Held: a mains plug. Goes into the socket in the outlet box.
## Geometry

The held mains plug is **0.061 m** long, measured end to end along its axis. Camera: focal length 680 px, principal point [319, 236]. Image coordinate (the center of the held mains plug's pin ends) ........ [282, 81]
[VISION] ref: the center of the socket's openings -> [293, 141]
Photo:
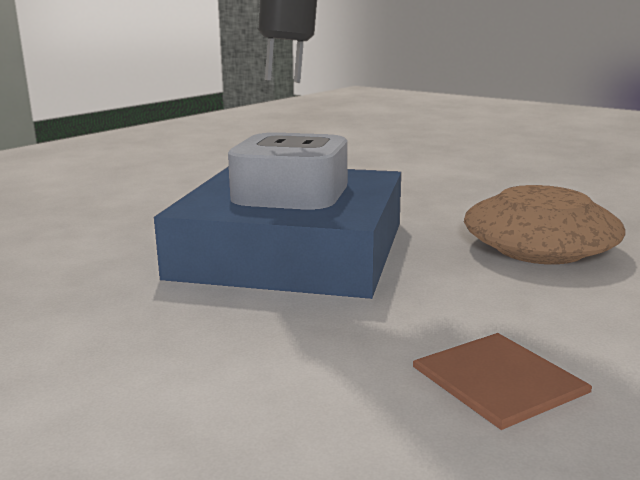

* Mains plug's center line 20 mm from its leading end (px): [286, 33]
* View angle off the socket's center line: 78°
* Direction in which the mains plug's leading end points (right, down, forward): [-0.09, 0.96, 0.25]
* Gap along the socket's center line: 26.0 mm
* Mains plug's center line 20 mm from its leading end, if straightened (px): [281, 32]
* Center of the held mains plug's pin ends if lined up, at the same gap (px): [292, 81]
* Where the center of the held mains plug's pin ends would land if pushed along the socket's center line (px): [284, 141]

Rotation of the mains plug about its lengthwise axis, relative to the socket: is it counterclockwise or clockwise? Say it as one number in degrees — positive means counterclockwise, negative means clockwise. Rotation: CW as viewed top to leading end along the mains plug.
27

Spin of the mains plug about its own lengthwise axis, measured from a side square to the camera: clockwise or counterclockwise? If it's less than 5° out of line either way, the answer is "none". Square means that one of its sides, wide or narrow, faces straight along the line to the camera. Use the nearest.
Counterclockwise

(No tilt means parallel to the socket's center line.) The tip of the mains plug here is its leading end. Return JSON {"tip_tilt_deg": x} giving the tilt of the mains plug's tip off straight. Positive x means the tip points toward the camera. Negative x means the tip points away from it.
{"tip_tilt_deg": 5}

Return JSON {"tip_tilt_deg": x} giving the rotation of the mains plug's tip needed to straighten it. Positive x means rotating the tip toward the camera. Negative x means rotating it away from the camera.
{"tip_tilt_deg": -5}

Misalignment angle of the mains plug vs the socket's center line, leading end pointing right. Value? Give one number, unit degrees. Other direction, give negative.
-6

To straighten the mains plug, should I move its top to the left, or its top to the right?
Top to the left

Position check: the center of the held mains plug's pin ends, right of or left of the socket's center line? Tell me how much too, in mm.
4.3 mm left

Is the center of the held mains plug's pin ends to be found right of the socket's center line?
No
